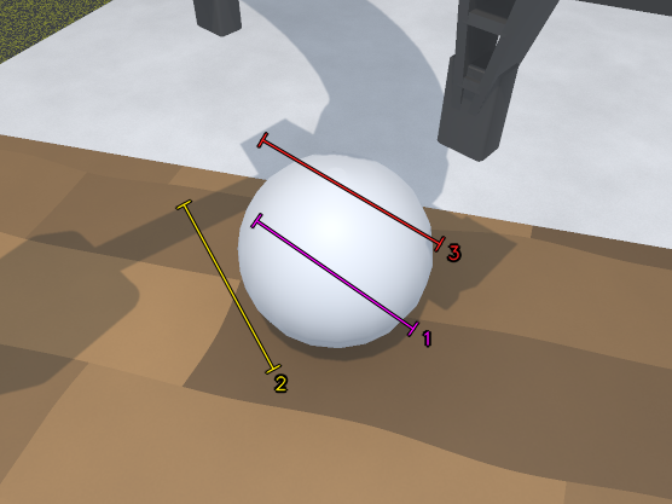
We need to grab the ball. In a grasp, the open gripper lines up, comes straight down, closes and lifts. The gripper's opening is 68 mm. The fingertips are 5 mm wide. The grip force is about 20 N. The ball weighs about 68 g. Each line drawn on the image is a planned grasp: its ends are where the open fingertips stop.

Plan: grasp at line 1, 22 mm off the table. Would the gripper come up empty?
No
